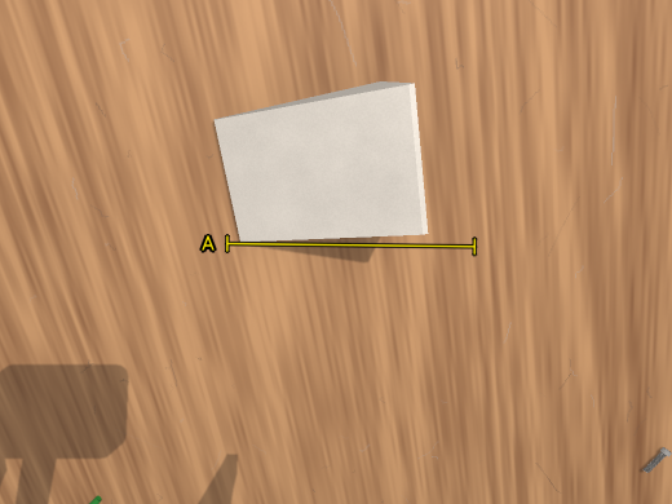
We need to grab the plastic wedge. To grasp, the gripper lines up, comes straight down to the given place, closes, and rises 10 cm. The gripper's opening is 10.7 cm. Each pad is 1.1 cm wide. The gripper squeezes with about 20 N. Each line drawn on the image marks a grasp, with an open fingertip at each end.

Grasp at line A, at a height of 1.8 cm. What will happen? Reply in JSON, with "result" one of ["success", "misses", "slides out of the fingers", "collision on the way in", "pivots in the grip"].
{"result": "slides out of the fingers"}
